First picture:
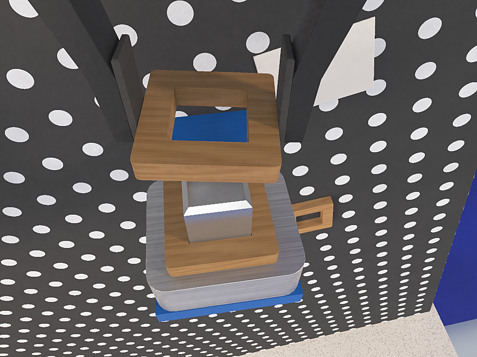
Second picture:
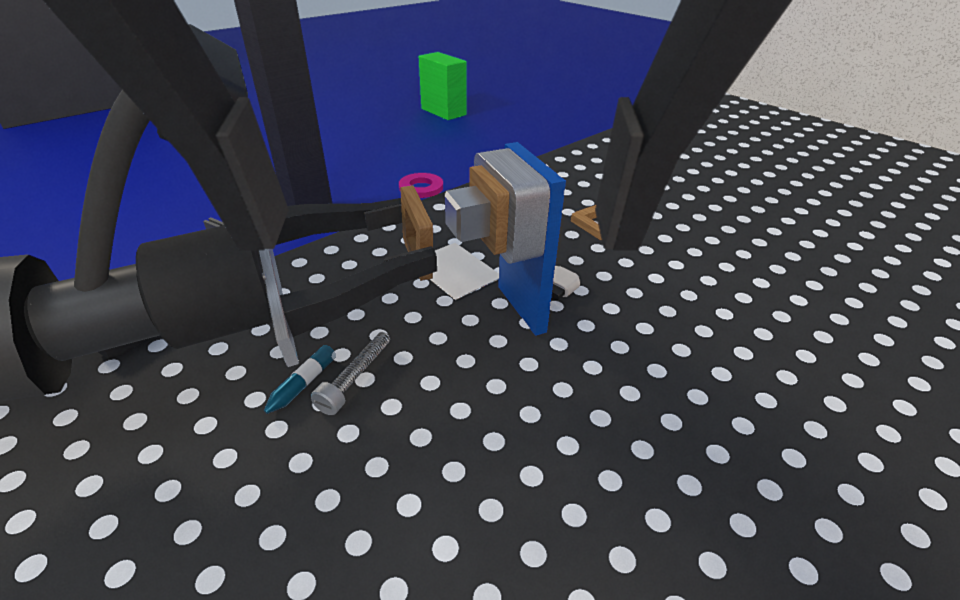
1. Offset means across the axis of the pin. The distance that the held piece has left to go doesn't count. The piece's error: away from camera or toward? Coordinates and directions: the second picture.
Away from the camera.
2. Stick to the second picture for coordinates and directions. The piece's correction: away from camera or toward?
Toward the camera.
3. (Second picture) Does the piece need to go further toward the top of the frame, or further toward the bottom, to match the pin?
Further toward the top
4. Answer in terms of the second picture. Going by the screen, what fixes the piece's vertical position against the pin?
Bring it higher
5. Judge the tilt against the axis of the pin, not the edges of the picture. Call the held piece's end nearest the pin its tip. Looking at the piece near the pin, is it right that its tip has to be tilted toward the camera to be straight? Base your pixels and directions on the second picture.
No
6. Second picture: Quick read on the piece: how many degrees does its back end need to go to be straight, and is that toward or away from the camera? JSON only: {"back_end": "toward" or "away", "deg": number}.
{"back_end": "toward", "deg": 2}
